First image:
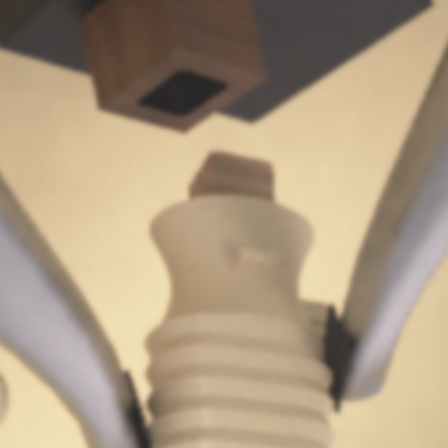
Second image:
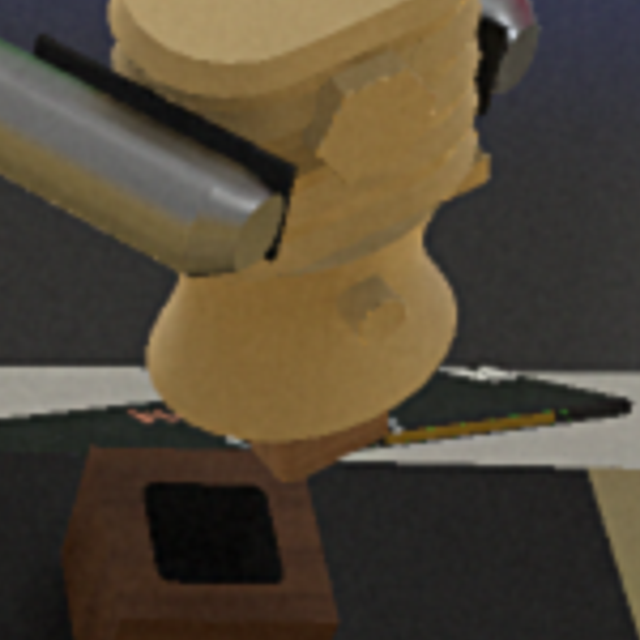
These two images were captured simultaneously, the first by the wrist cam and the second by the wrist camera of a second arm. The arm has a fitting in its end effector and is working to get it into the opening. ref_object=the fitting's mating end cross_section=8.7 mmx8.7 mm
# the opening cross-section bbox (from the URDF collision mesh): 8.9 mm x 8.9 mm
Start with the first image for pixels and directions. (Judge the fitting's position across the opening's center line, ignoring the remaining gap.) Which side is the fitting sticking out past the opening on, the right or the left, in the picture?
right
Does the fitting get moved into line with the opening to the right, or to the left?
left
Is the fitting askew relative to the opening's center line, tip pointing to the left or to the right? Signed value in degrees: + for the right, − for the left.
9
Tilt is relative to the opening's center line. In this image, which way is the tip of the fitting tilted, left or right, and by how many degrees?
Right, 9 degrees
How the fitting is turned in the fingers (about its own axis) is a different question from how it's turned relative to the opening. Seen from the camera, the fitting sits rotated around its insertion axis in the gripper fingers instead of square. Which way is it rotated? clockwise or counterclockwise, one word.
clockwise
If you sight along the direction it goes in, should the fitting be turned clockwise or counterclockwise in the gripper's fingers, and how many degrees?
Counterclockwise, 23 degrees
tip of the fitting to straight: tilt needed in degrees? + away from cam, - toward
-11°
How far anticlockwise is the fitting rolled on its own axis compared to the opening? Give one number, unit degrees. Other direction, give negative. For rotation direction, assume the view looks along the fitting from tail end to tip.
23
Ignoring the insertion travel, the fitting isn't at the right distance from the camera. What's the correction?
Bring it closer to the camera.
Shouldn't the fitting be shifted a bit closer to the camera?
Yes
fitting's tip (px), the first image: (230, 174)
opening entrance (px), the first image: (182, 94)
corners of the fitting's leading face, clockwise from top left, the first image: (211, 148), (274, 162), (248, 198), (187, 186)
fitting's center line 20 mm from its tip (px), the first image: (236, 321)
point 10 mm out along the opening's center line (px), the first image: (199, 171)
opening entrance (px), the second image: (212, 533)
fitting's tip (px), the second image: (303, 420)
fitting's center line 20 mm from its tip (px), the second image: (299, 208)
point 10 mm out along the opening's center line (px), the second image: (244, 435)
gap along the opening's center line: 10.2 mm
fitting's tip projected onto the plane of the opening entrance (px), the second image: (269, 520)
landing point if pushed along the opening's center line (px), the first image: (213, 96)
